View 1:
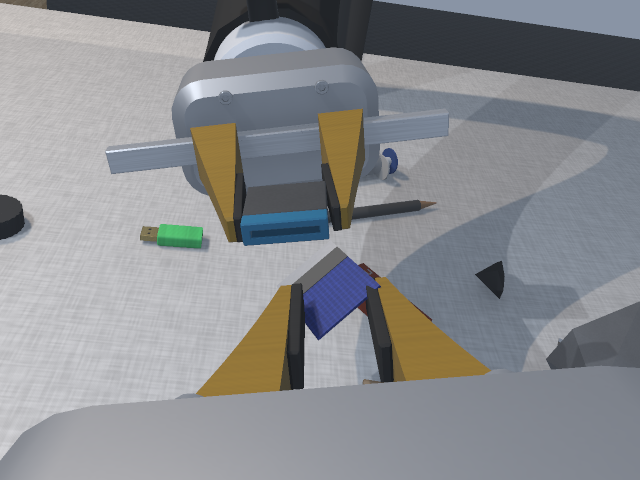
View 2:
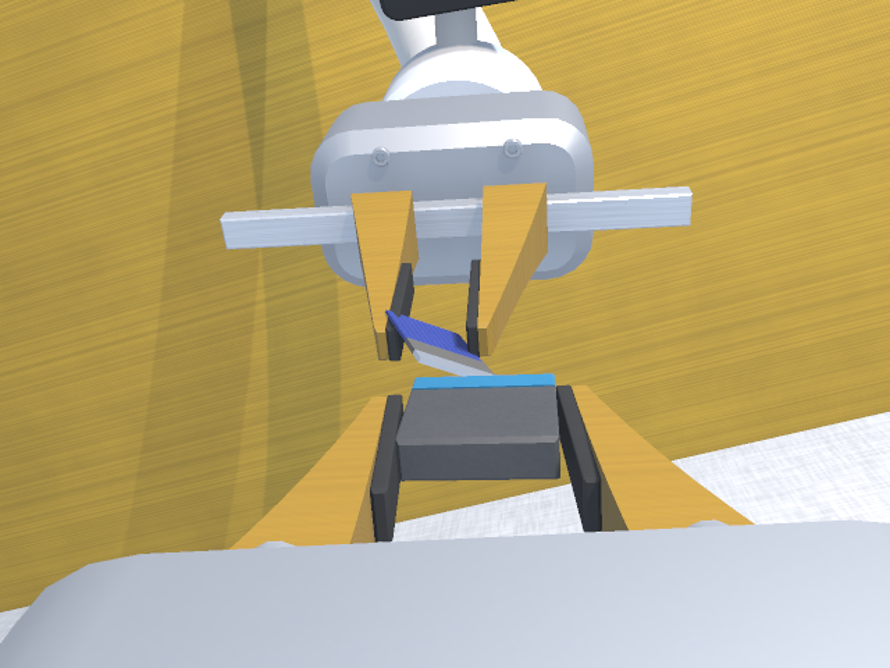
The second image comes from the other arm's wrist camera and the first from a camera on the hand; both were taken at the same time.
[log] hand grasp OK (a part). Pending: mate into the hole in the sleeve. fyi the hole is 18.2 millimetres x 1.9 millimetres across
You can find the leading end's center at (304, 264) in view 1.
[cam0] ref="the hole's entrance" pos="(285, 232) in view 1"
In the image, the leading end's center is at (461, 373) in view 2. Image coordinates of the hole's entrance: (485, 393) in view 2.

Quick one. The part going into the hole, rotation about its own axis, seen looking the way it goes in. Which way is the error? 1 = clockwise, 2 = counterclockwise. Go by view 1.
2

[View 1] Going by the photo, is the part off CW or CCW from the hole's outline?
It's off 28° CCW.

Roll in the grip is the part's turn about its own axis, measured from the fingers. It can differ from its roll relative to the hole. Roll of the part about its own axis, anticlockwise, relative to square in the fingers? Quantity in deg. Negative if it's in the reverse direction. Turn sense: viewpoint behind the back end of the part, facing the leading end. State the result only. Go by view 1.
+29

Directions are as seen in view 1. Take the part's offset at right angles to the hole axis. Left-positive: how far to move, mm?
5 mm

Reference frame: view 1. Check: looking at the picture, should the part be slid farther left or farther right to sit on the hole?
Farther left

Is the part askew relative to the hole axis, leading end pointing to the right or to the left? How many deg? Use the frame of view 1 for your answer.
21° left

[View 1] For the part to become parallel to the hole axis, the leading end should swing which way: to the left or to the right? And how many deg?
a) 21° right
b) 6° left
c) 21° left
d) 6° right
a

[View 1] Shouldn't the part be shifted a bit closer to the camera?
Yes

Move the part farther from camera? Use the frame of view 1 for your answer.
No

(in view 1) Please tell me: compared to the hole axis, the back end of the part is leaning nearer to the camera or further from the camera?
Nearer

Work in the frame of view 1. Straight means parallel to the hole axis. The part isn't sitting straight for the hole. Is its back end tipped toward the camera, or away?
Toward
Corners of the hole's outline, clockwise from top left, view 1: (250, 231), (319, 226), (320, 232), (251, 238)
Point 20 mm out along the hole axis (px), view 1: (282, 273)
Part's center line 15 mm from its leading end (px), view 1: (328, 290)
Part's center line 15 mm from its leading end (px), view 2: (437, 342)
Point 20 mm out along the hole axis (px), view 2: (490, 351)
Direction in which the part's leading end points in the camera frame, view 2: [0.28, 0.36, -0.89]
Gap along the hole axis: 14 mm
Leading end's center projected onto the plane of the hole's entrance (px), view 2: (455, 404)
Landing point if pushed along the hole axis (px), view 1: (304, 236)

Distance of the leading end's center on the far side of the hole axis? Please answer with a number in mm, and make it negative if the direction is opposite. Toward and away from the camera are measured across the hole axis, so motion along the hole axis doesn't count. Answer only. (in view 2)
+3

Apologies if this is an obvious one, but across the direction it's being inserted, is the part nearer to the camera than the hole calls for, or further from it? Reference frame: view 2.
further
